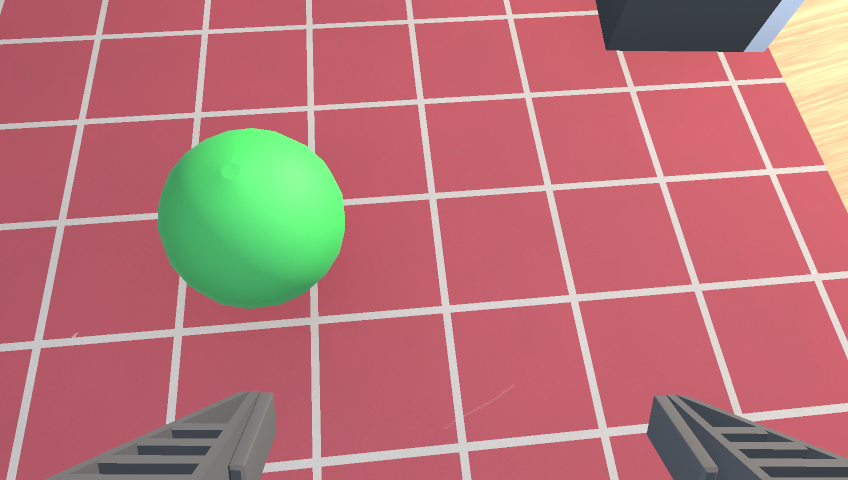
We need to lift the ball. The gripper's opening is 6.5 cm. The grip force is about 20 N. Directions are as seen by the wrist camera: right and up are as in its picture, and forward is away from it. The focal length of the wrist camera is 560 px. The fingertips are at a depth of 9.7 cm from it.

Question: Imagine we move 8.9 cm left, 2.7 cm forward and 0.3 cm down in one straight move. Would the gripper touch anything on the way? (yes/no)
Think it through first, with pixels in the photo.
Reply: Path of the gripper's tip: [463, 413] to [51, 391]
Height above the table: 4.9 cm to 2.1 cm
Nothing is in the way.
Answer: no
